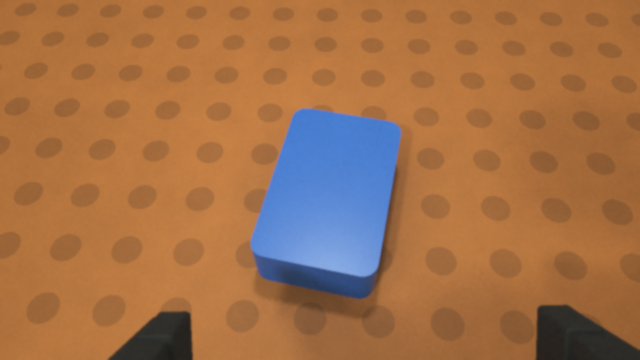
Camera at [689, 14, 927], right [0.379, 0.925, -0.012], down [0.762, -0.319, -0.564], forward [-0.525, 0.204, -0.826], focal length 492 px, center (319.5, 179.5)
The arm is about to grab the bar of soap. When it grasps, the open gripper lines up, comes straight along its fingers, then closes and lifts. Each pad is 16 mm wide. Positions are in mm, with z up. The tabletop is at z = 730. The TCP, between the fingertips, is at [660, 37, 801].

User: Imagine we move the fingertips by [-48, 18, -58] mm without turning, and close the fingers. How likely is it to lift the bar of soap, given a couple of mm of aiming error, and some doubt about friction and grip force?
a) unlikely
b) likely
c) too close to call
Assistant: b

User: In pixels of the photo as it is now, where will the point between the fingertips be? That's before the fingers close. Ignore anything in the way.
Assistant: [345, 259]

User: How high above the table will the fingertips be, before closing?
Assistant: 13 mm

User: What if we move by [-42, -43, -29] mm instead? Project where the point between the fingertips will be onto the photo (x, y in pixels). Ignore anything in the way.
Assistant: [185, 299]

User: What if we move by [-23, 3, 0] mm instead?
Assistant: [337, 263]
